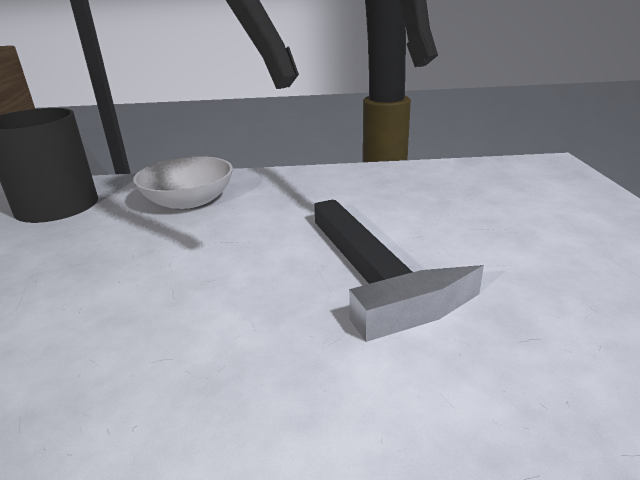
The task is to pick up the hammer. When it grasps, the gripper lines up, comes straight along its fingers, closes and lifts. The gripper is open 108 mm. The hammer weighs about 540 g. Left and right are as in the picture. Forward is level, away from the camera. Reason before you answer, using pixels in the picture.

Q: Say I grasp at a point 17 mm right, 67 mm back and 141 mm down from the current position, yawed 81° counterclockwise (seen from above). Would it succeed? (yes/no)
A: Open fingertips: (358, 257) and (436, 338)
Their height above the table: 25 mm
Way in: clear.
The fingers overlap it by 9 mm from their tips.
Width at the pads: 27 mm
Once gripped, the pads press on it head-on.
Weight: about 540 g
Center of mass: (404, 294)
The pads can hold that.
Answer: yes
